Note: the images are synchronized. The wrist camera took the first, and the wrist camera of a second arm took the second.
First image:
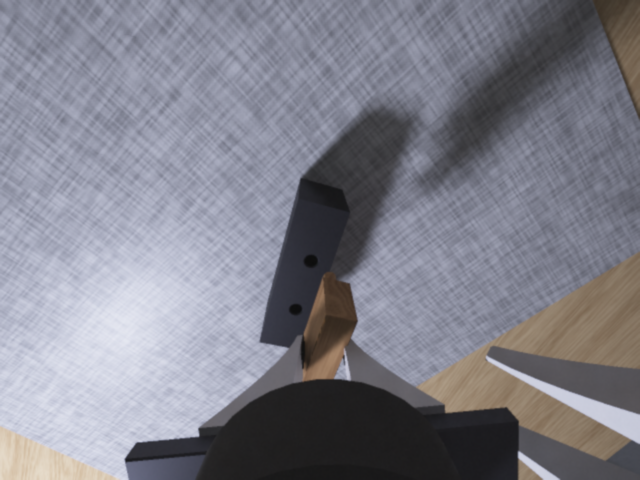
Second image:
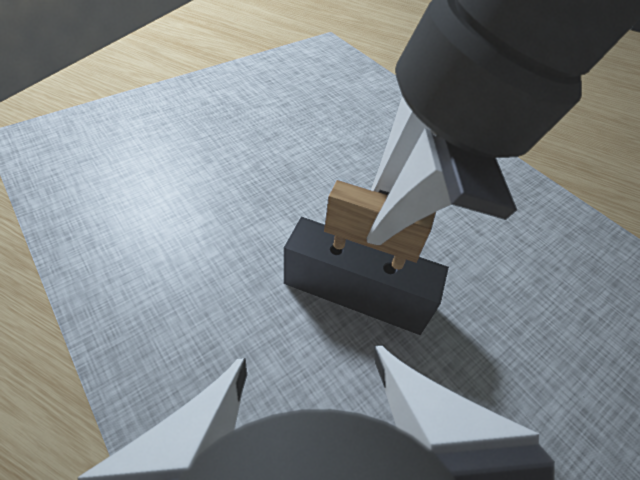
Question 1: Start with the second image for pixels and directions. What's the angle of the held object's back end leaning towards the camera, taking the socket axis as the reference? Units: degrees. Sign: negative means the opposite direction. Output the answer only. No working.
0
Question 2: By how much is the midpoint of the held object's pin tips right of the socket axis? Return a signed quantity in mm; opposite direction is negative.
+2
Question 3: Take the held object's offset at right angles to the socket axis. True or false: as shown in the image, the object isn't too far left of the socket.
True
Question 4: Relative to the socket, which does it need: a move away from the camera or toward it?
away
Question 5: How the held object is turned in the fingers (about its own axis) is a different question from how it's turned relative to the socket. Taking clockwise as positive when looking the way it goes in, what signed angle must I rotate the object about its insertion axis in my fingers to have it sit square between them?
-21°
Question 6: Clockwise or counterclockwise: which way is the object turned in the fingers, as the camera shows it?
clockwise
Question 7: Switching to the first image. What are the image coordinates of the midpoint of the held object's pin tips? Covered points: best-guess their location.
(320, 303)
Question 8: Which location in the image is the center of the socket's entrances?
(303, 286)
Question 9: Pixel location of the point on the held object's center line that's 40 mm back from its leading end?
(323, 360)
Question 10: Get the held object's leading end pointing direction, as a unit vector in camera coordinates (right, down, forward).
[-0.05, -0.44, 0.90]
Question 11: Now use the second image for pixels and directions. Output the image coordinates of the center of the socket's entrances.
(363, 258)
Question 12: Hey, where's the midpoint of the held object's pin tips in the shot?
(367, 255)
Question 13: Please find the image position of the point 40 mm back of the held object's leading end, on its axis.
(381, 207)
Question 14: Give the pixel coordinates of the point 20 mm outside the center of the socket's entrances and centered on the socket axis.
(368, 238)
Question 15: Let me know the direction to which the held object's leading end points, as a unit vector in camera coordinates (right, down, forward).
[-0.06, 0.61, 0.79]
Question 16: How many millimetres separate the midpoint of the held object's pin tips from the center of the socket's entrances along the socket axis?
17 mm
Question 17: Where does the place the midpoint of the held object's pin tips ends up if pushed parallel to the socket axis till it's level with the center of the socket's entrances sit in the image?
(363, 271)
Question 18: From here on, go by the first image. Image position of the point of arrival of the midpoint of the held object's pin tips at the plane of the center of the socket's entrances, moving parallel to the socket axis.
(319, 285)
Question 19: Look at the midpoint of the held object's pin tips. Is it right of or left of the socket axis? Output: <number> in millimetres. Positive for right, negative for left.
+9
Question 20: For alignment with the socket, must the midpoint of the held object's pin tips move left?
yes
